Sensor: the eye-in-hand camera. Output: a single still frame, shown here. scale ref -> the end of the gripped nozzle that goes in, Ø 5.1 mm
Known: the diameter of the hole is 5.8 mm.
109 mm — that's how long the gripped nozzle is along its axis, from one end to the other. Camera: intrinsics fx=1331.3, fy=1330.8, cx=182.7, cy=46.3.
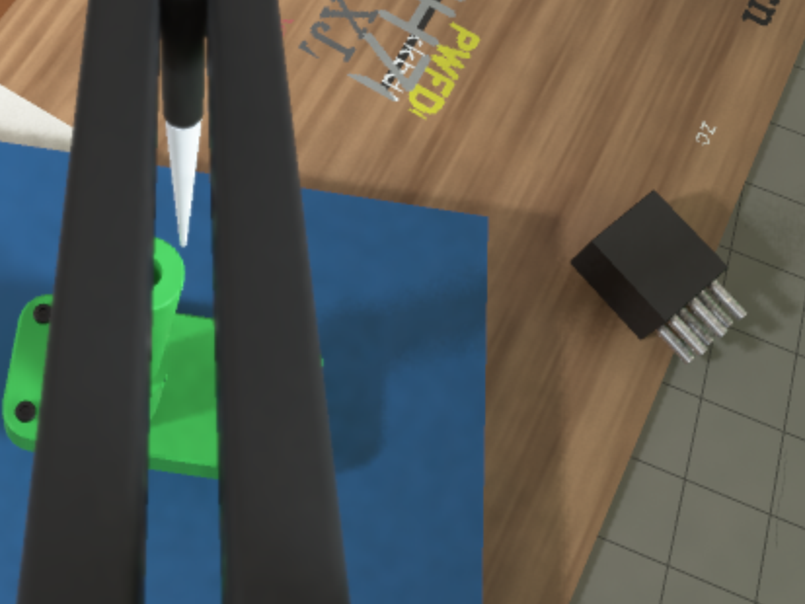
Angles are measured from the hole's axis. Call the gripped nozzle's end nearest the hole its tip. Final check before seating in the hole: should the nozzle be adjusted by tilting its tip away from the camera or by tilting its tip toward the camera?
It should be adjusted by tilting its tip 2° toward the camera.
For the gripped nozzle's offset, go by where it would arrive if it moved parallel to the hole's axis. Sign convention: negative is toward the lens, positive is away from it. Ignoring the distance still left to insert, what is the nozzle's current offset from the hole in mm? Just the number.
6.4
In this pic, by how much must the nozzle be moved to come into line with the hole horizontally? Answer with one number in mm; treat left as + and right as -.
+5.1 mm
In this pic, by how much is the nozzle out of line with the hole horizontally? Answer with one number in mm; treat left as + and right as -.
-5.1 mm
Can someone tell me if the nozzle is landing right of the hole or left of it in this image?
It's landing right of it.
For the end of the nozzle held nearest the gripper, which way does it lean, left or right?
left
